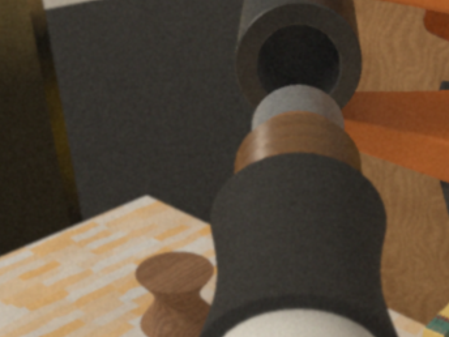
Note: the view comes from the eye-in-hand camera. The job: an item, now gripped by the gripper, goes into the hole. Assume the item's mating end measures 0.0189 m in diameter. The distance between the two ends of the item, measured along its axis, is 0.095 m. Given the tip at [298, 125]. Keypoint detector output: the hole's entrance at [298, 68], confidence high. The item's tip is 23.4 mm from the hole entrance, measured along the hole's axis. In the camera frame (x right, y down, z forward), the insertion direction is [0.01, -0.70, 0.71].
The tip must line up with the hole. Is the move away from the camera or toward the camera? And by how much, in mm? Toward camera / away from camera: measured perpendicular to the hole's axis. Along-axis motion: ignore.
toward, 2 mm
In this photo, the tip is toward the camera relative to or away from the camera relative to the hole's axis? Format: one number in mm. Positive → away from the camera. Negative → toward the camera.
2
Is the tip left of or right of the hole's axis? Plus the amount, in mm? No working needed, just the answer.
0 mm
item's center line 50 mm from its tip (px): [298, 296]
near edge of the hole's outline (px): [298, 25]
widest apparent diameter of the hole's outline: 84 px
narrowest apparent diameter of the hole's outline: 82 px
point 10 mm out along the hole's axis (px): [298, 87]
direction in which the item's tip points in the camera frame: [0.01, -0.74, 0.67]
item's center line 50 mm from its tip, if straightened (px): [297, 282]
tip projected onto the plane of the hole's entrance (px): [298, 76]
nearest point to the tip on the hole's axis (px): [298, 117]
